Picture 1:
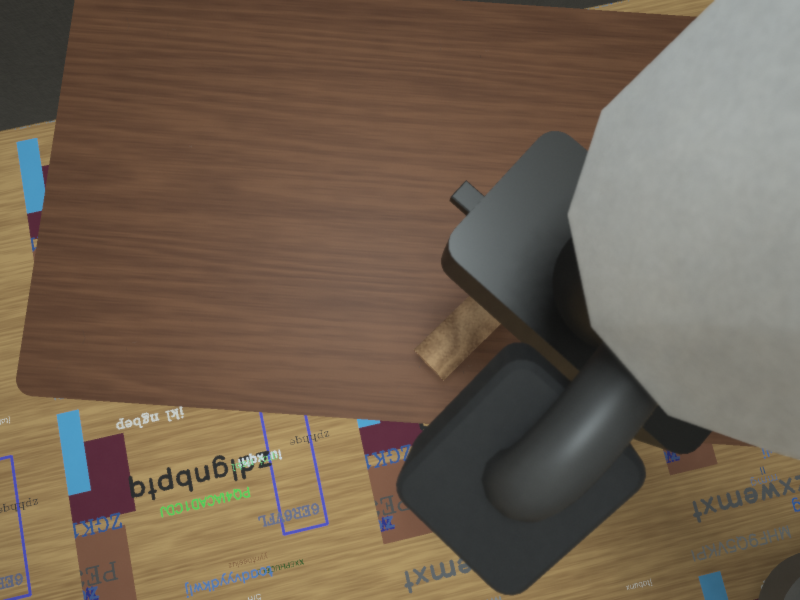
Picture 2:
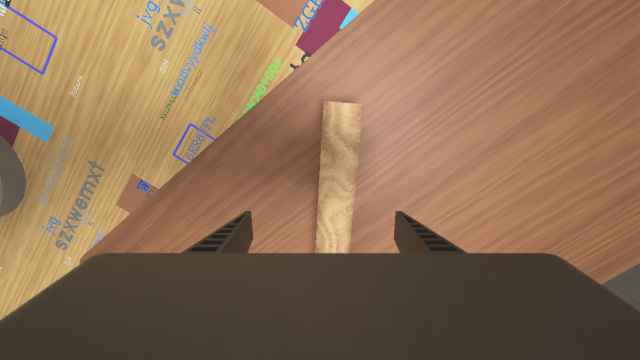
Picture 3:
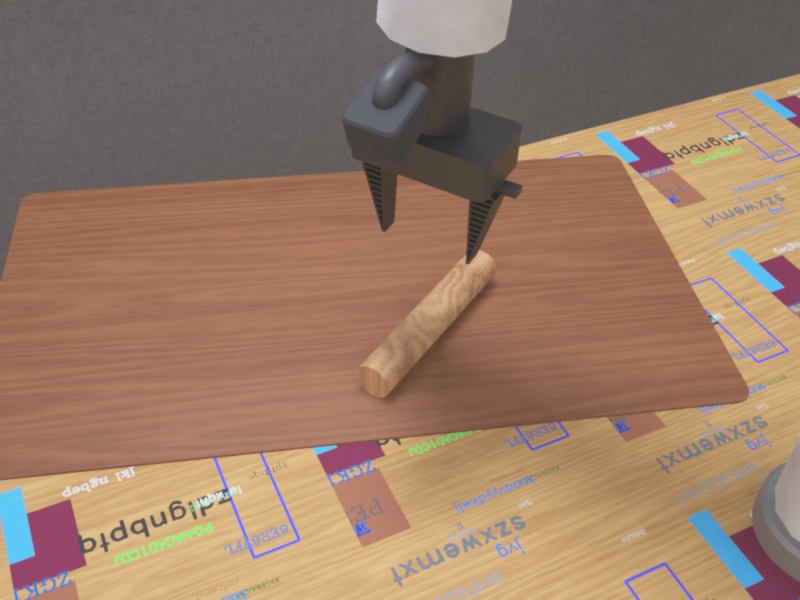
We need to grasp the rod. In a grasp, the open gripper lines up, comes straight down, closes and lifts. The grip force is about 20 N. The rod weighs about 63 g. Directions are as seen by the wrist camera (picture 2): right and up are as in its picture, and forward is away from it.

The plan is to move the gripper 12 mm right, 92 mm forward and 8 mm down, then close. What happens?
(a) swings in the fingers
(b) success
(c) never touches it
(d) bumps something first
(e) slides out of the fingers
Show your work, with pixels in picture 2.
Open fingertips: [296, 216] and [378, 216]
Their height above the table: 32 mm
Way in: clear.
Between the pads: nothing. They close 3 mm short of it.
Answer: c

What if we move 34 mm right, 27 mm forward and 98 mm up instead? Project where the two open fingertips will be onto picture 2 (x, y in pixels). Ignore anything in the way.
[327, 31] and [445, 30]

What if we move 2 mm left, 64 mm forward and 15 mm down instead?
[272, 233] and [367, 233]

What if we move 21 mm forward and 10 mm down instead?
[261, 237] and [383, 237]

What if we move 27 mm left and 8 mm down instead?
[189, 243] and [332, 243]

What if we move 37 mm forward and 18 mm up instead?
[267, 182] and [377, 182]

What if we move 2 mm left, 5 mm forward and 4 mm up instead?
[250, 214] and [387, 214]

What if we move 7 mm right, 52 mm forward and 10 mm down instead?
[283, 228] and [384, 228]
